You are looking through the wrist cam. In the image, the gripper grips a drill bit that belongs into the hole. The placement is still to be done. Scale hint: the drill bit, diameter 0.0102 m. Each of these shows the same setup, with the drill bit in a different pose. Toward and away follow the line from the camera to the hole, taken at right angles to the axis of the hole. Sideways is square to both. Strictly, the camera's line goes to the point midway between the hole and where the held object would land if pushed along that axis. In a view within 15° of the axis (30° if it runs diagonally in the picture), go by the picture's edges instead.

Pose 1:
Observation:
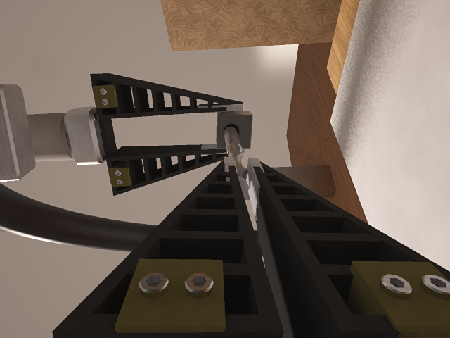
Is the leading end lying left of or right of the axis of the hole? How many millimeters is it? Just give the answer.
Left, 1.9 mm

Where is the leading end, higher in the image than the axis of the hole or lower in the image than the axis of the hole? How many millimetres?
Higher, 0.9 mm

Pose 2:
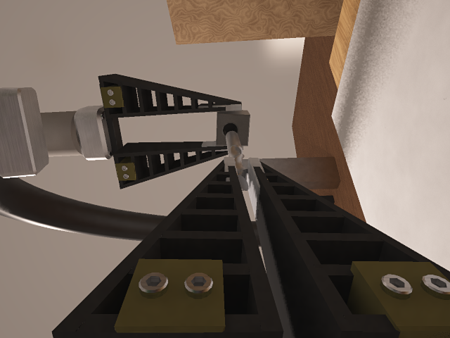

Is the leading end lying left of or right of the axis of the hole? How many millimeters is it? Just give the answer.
0.0 mm

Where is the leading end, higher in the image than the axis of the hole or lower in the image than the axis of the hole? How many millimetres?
Higher, 0.2 mm

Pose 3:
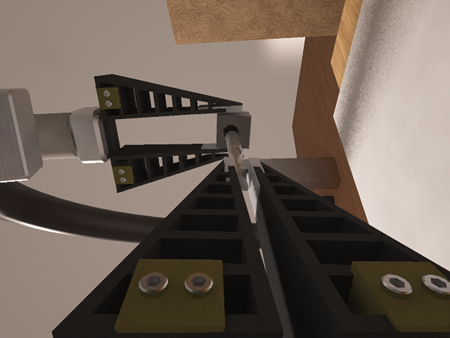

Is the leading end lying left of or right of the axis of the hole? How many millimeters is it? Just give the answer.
0.0 mm

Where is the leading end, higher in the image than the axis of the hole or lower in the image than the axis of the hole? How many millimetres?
0.0 mm

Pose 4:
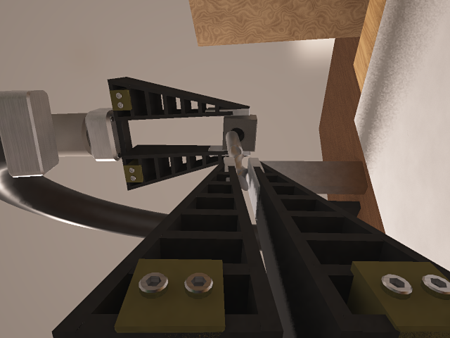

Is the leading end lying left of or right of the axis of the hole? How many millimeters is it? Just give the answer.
Left, 3.9 mm

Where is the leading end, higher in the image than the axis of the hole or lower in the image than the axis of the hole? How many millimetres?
Higher, 3.1 mm

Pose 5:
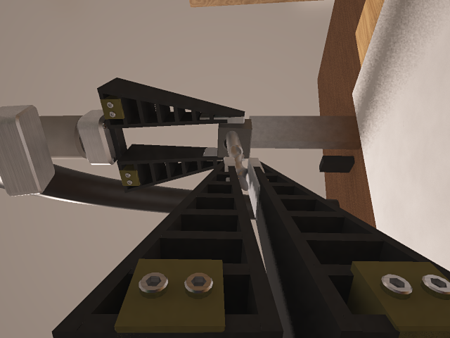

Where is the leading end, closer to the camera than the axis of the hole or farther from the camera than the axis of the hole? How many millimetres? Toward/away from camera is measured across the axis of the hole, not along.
Closer, 11.8 mm

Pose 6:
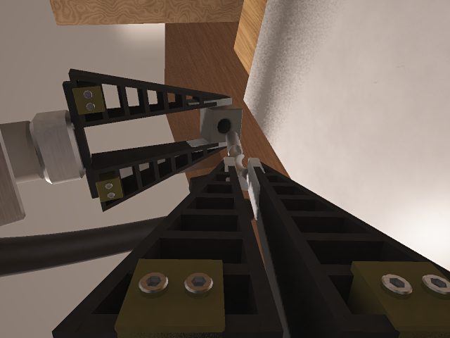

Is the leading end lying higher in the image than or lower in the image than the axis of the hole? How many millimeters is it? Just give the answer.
Lower, 4.5 mm

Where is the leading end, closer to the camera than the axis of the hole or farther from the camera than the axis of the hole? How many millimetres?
Farther, 2.7 mm

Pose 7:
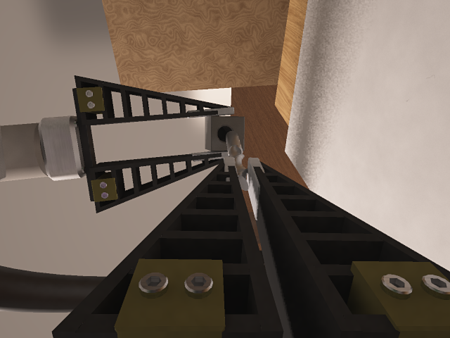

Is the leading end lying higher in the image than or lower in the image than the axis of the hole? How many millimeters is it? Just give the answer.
Lower, 1.7 mm

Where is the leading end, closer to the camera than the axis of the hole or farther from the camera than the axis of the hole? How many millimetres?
Farther, 4.4 mm

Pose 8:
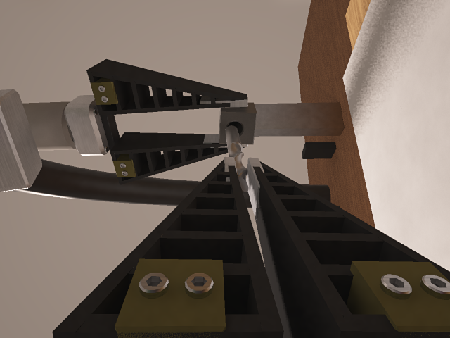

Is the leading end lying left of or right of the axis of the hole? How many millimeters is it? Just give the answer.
Left, 2.9 mm

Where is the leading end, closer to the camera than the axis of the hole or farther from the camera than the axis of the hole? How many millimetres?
Farther, 0.1 mm
